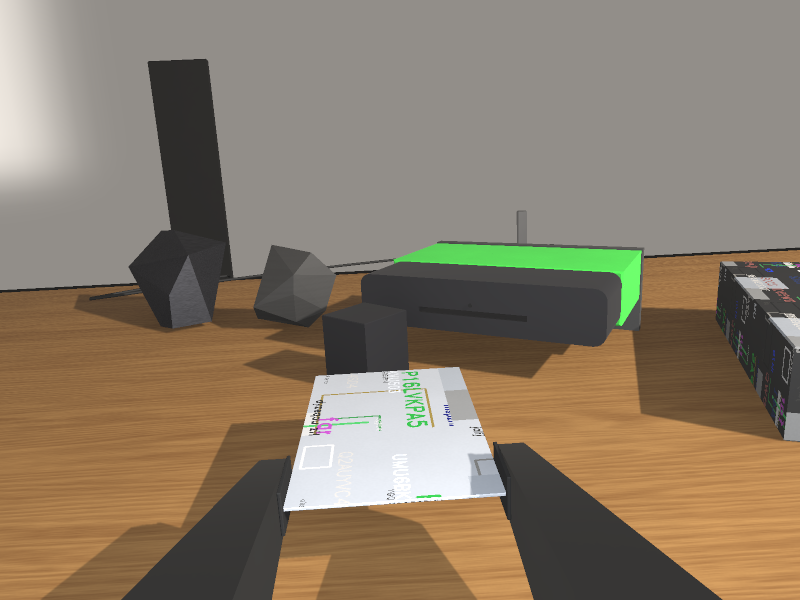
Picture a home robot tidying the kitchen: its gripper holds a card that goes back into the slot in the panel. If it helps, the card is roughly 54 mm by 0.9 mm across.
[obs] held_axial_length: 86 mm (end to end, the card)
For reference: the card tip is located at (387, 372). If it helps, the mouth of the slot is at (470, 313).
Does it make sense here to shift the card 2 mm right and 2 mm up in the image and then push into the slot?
Not yet. Swing the card's rear end 31° left, pivoting on its leading end. Then make that move, and guide it straight in.
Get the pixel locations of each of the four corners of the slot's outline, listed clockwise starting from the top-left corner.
(418, 306), (526, 316), (526, 322), (418, 311)
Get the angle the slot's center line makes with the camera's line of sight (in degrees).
27
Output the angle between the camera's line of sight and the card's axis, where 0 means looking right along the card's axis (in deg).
21
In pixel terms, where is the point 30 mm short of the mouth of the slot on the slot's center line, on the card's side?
(444, 331)
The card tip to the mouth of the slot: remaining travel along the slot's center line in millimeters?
78 mm
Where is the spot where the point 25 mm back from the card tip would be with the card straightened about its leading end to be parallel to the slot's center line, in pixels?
(351, 396)
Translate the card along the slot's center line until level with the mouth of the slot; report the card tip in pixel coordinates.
(466, 318)
